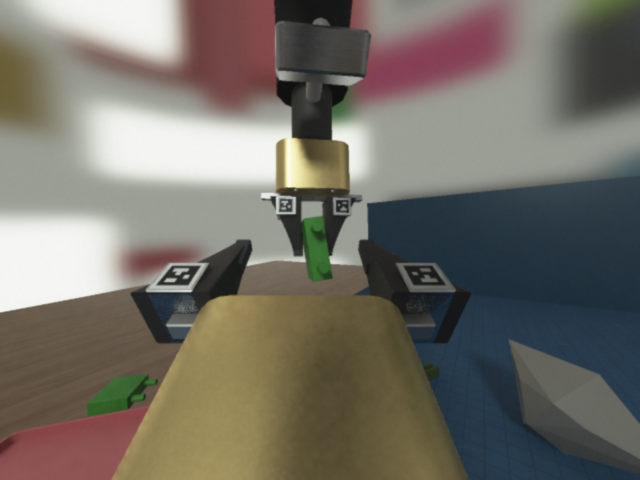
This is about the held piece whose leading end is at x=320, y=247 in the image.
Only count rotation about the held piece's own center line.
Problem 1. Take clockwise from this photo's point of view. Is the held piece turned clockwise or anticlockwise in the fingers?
Anticlockwise
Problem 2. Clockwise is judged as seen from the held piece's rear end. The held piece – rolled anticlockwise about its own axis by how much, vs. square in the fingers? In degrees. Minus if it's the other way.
-9
